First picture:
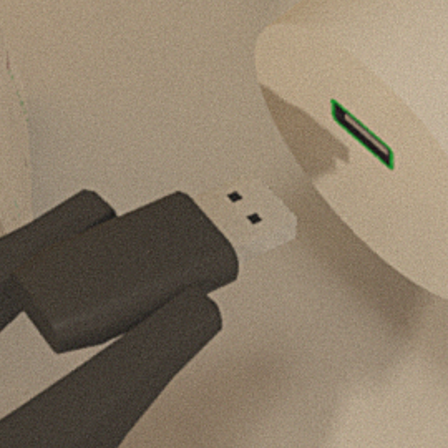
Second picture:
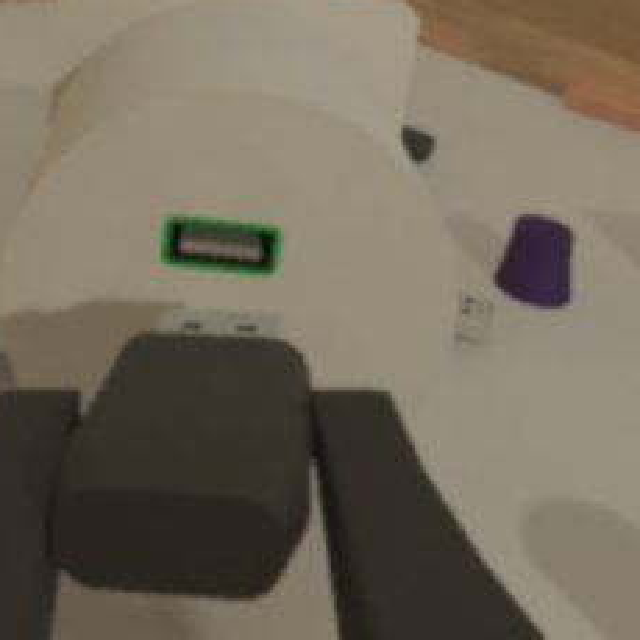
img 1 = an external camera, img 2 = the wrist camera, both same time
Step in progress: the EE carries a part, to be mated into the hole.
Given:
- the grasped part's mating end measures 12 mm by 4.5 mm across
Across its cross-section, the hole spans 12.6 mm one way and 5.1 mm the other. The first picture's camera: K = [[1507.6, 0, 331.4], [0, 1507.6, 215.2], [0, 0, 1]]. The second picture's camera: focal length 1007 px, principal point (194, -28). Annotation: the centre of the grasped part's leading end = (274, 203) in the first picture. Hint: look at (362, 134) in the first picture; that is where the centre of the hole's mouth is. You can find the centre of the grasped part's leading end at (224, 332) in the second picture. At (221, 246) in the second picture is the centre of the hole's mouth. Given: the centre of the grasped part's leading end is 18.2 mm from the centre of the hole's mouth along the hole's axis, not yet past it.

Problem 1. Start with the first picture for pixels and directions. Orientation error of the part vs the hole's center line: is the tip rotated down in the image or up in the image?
Down
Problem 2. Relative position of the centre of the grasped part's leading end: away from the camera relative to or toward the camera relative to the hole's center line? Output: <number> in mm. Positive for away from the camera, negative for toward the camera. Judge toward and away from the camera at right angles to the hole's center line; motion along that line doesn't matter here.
+0.1
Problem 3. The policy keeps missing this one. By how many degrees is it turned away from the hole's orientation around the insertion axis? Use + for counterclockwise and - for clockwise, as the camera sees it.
7°
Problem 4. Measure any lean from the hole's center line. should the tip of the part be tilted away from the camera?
no
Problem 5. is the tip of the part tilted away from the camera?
yes
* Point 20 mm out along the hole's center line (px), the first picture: (267, 211)
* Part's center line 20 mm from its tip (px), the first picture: (162, 255)
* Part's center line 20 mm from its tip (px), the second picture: (203, 409)
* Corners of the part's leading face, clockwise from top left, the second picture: (166, 307), (283, 312), (282, 357), (165, 351)
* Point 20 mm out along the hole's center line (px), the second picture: (226, 342)
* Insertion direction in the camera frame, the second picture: [0.00, -0.22, 0.98]
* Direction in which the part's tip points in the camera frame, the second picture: [0.11, 0.04, 0.99]
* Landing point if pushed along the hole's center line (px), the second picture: (219, 245)
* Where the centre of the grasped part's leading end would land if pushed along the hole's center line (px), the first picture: (361, 133)
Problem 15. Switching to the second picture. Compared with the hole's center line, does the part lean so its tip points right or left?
Right
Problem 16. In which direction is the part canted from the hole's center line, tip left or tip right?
Right
